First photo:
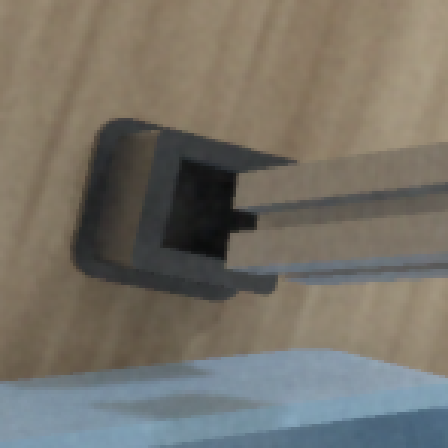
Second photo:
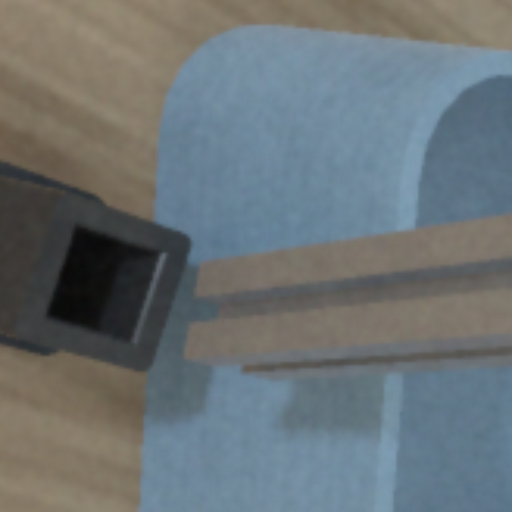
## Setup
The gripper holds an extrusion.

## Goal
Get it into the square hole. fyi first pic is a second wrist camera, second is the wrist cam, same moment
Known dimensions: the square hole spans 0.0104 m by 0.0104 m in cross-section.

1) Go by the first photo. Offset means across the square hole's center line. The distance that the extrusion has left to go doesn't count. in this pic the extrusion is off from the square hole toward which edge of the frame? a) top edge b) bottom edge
b
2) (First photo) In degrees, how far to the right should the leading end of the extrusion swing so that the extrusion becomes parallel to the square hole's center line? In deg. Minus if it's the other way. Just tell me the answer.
13
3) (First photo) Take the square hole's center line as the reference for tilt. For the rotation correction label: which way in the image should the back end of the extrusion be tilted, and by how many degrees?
Left, 13°
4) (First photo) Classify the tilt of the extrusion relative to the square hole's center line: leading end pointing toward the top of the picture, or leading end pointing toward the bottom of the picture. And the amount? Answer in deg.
4° down
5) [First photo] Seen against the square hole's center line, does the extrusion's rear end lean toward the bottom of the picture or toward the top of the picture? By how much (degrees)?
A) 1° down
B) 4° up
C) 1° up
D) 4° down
B
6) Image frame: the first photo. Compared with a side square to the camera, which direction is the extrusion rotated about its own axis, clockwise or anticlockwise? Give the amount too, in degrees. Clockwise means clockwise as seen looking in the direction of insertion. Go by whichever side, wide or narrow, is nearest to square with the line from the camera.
17° clockwise
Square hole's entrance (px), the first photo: (219, 213)
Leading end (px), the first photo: (276, 230)
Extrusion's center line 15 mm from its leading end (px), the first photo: (356, 222)
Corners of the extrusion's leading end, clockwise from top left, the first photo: (238, 173), (325, 193), (313, 285), (225, 268)
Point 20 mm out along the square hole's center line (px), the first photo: (271, 216)
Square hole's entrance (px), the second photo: (106, 285)
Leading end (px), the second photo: (237, 322)
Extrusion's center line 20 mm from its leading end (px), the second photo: (349, 310)
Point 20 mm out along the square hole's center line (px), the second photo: (211, 316)
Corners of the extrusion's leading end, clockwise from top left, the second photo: (200, 261), (288, 287), (272, 380), (182, 359)
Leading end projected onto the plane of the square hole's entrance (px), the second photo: (118, 287)
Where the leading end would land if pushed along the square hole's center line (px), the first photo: (217, 226)
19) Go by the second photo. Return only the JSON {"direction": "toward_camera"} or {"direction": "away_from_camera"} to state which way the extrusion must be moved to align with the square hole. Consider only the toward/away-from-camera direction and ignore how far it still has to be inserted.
{"direction": "toward_camera"}
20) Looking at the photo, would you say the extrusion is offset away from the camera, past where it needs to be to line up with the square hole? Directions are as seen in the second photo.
Yes
